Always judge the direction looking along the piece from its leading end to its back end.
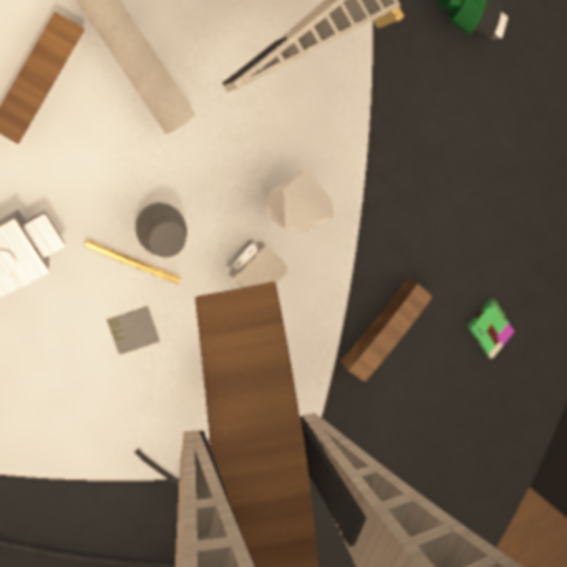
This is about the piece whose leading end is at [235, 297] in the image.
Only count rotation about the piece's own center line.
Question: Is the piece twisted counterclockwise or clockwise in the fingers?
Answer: clockwise
